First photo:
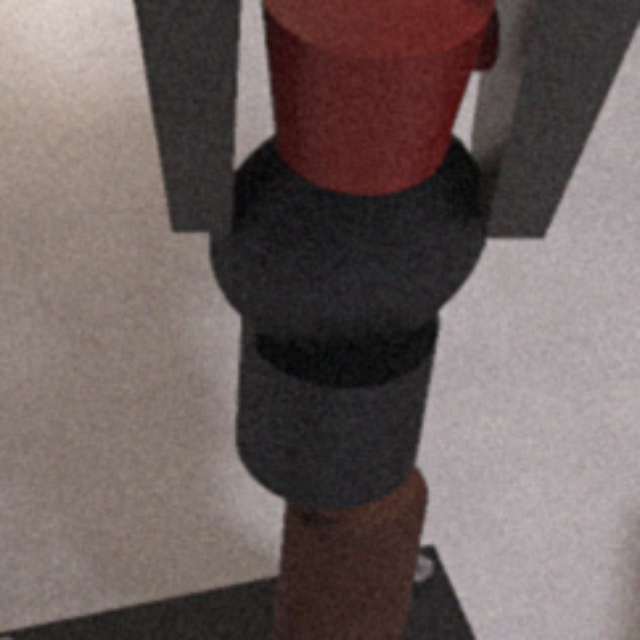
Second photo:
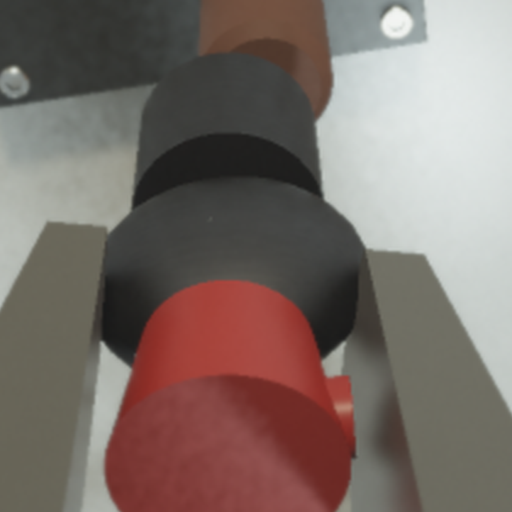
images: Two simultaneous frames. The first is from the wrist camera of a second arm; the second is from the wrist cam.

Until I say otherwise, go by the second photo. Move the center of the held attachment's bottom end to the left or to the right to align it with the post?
Right

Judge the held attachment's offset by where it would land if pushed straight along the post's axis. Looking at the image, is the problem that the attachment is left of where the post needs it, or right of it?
It's left of it.

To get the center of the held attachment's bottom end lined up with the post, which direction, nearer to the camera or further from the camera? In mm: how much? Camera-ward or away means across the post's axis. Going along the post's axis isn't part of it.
1.2 mm nearer

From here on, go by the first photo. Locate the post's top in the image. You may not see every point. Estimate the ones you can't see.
(358, 481)

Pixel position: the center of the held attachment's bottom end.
(326, 440)

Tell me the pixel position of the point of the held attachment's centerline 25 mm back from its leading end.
(341, 304)

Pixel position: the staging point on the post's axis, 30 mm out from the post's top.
(379, 328)

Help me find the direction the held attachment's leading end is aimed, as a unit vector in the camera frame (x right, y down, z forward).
[-0.02, 0.64, 0.77]

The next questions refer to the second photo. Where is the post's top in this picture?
(265, 89)

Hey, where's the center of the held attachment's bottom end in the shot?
(228, 133)

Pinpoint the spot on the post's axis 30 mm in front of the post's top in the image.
(271, 195)

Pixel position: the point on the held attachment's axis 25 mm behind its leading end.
(227, 228)

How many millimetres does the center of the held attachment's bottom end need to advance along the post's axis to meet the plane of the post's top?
10.8 mm

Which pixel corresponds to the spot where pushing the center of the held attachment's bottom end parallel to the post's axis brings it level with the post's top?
(228, 98)

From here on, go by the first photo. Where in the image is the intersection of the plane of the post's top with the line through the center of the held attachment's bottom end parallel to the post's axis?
(320, 491)
